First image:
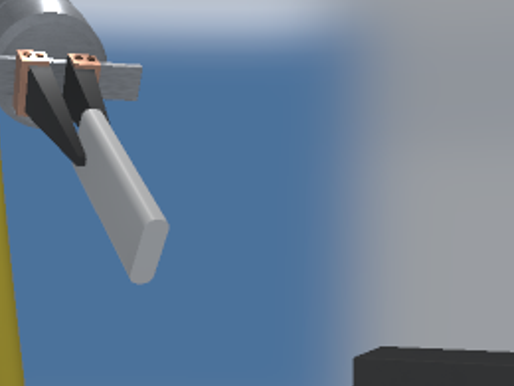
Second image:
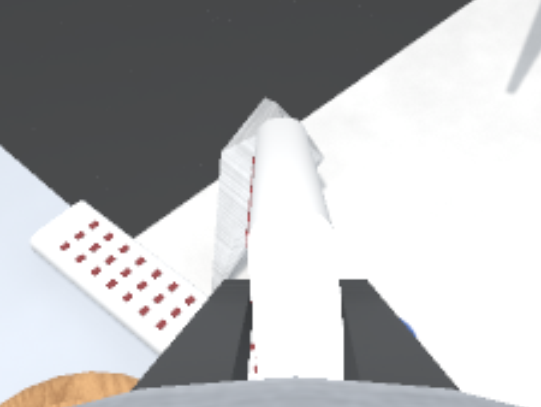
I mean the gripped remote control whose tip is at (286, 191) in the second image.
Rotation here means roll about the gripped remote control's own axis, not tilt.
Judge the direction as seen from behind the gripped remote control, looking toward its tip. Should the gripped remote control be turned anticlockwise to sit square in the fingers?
no
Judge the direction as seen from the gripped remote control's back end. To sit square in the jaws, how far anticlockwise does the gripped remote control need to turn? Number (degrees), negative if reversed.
-4
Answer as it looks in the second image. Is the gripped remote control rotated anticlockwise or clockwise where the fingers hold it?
anticlockwise
